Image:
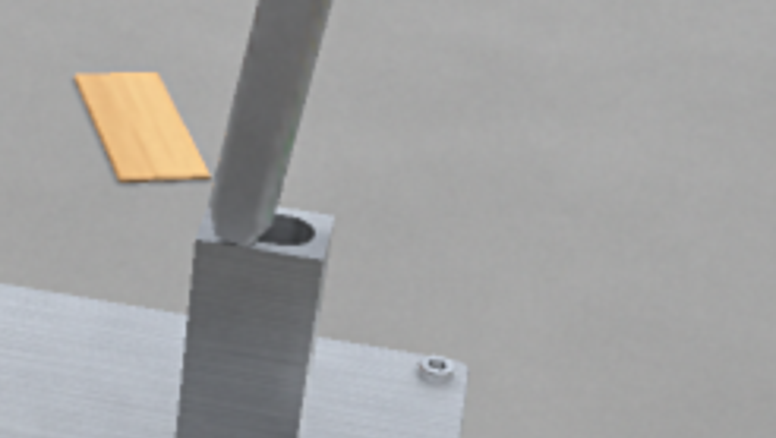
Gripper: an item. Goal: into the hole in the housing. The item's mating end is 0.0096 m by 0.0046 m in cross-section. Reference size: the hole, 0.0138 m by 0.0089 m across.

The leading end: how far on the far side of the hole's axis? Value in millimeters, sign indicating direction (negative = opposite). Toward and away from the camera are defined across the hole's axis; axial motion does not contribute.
-4.9
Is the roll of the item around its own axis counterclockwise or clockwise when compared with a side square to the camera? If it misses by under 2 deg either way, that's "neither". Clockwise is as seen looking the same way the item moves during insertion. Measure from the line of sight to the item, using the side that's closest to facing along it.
clockwise
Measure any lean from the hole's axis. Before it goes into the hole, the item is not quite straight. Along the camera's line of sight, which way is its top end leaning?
Away from the camera
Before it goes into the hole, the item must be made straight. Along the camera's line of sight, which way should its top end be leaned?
Toward the camera
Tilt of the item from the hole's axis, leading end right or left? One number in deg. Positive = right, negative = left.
-7
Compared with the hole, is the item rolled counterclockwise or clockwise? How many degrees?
clockwise, 16 deg
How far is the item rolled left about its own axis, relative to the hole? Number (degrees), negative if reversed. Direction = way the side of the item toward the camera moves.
16
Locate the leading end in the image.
(233, 238)
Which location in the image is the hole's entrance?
(266, 227)
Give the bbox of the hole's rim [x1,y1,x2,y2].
[216, 209, 315, 246]
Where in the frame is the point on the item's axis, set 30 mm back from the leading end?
(286, 33)
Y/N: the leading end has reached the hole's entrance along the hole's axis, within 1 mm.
yes
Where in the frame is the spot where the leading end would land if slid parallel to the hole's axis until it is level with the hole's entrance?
(233, 241)
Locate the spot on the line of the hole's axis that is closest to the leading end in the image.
(266, 224)
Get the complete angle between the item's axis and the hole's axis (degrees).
8 deg
